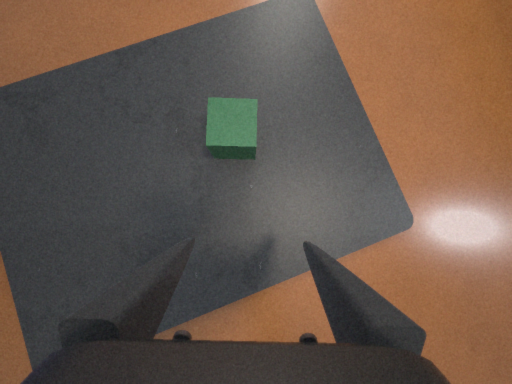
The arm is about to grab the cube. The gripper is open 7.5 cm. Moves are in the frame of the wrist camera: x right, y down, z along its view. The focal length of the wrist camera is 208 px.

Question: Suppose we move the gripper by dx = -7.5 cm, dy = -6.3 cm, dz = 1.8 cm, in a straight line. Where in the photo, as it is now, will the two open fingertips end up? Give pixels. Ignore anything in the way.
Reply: (104, 153) and (202, 157)

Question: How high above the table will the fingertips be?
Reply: 5.1 cm

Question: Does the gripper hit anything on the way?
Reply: No.
